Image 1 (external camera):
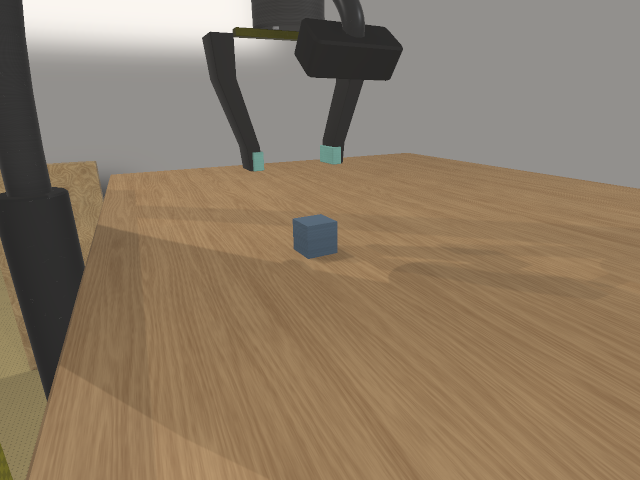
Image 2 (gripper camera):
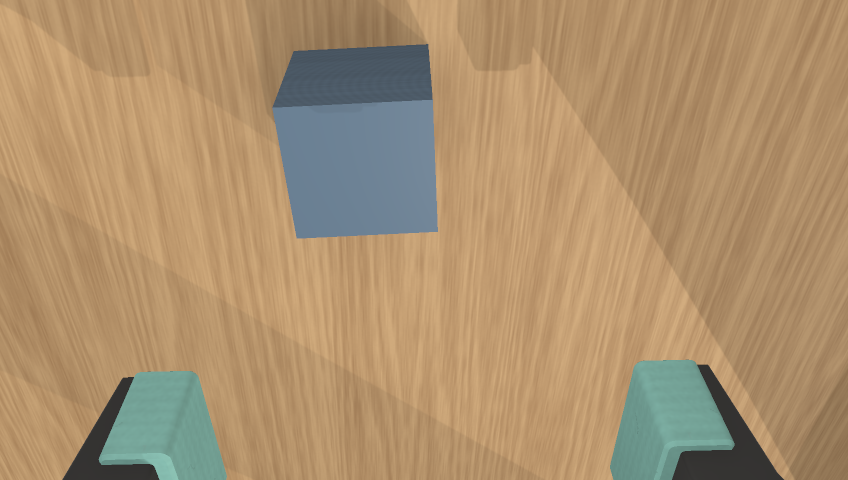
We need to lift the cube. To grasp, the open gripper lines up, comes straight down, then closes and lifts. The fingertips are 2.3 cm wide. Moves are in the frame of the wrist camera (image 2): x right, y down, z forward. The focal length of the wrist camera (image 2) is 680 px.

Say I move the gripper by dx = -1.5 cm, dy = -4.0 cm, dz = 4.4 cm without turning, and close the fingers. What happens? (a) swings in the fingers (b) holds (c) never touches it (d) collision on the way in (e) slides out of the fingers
b

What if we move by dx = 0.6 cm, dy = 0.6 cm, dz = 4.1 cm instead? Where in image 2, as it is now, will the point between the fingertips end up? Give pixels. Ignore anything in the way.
[445, 399]

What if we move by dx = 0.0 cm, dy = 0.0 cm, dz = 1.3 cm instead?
[416, 402]

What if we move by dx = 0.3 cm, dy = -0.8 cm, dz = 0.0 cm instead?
[434, 368]

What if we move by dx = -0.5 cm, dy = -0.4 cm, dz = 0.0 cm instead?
[388, 400]

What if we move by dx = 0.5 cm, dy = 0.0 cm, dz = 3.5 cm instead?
[442, 377]

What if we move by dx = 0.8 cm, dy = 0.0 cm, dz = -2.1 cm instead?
[475, 466]

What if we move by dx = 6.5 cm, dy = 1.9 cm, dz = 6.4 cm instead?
[678, 431]

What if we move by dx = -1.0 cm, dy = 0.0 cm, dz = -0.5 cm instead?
[348, 430]
